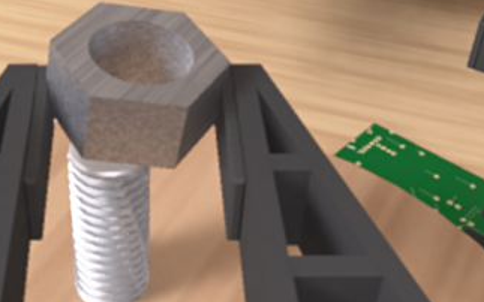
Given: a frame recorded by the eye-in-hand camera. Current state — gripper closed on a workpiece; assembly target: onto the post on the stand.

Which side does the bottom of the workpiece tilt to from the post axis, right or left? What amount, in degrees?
left, 8°

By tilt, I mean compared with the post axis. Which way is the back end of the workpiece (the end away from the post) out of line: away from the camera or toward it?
Toward it

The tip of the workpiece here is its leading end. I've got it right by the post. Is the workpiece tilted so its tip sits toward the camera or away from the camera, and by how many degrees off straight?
Tip away from the camera, 3°

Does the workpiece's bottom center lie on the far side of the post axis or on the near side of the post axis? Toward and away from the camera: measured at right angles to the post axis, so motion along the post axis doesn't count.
near side

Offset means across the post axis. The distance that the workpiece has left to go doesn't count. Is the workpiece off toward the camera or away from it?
toward

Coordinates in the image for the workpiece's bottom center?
(130, 114)

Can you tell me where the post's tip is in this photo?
(109, 147)

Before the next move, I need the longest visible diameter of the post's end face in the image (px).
81 px

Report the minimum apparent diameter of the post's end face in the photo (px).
52 px

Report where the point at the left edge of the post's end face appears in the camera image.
(68, 147)

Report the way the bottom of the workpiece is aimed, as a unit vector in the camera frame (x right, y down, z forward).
[-0.13, 0.77, 0.62]

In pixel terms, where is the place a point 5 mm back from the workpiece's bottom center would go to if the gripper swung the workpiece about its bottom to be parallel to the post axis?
(130, 76)

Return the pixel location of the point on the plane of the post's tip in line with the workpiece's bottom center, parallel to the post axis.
(130, 179)
